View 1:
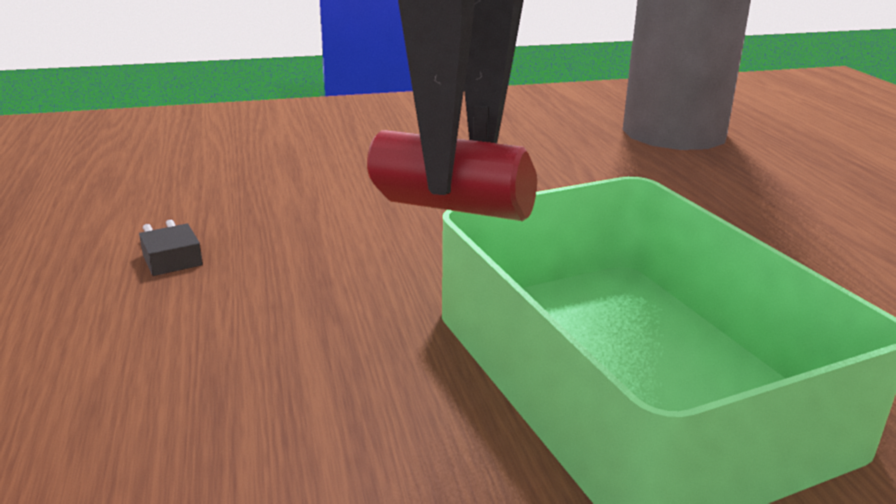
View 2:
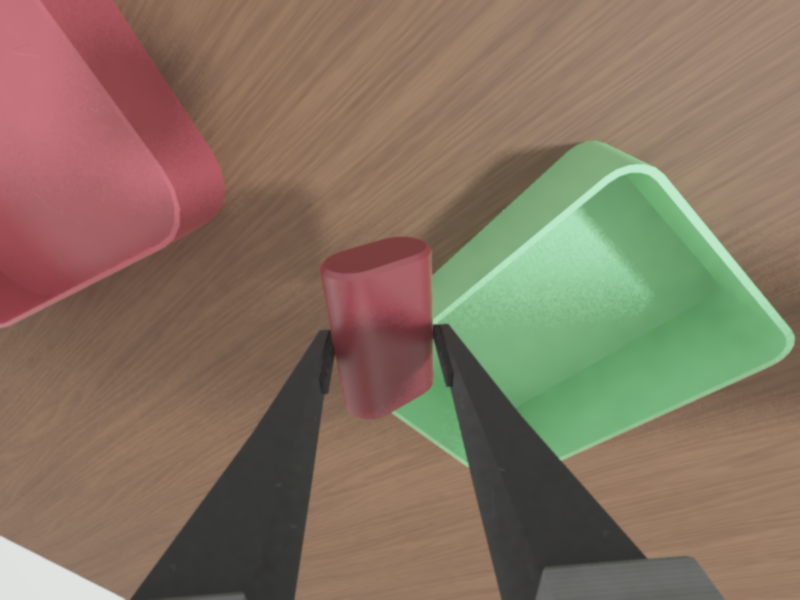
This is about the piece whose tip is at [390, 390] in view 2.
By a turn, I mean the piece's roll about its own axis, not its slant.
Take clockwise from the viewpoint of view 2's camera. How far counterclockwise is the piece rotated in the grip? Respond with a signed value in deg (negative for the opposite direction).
31
